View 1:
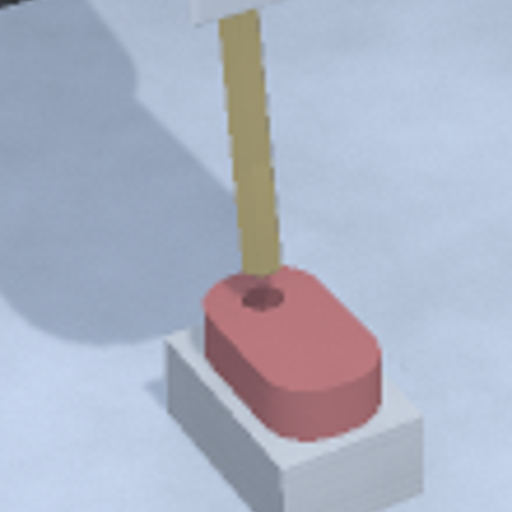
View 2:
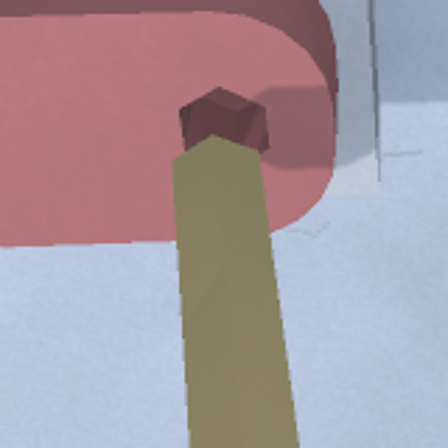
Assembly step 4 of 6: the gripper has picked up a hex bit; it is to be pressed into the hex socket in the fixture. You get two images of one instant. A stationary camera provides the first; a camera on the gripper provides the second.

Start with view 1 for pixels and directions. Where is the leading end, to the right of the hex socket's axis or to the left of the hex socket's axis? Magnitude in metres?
0.0001 m right
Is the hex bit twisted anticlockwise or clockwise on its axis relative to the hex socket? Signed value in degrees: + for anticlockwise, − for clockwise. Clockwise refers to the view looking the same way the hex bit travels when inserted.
1
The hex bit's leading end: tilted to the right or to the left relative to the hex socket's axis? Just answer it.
right
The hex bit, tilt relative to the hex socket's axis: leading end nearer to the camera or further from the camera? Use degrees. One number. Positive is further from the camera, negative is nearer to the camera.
-6
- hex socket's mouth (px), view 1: (263,298)
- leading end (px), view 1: (262,268)
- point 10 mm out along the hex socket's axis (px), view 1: (261,253)
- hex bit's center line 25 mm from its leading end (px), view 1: (251,145)
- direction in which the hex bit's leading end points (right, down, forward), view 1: [0.04, 0.93, 0.38]
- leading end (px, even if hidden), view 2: (218,173)
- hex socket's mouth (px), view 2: (224,129)
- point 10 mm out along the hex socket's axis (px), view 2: (215,195)
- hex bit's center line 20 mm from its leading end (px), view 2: (233,322)
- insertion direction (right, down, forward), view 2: [-0.08, -0.63, 0.77]
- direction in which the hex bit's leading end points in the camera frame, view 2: [-0.21, -0.62, 0.76]
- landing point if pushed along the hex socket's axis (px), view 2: (224,129)
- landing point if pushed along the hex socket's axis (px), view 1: (263,298)
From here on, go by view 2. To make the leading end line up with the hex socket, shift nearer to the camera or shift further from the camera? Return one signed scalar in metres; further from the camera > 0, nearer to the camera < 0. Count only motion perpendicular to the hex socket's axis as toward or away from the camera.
-0.0001
